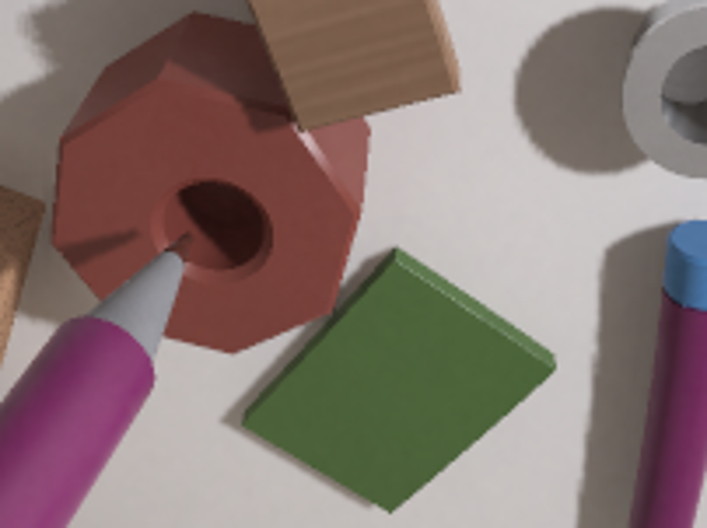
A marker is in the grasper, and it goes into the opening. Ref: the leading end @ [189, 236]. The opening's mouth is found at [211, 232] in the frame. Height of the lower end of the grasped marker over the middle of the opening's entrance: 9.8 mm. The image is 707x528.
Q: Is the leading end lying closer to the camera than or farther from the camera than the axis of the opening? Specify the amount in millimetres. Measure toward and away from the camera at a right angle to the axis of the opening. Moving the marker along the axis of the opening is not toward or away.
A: closer, 4.2 mm

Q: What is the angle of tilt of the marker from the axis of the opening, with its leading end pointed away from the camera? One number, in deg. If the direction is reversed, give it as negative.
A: -3

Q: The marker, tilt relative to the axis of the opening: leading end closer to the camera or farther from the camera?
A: closer

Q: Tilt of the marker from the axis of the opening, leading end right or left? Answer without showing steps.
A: right
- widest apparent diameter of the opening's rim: 105 px
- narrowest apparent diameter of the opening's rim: 86 px
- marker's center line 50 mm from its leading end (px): [73, 405]
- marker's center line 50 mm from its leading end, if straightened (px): [123, 415]
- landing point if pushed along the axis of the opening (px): [198, 209]
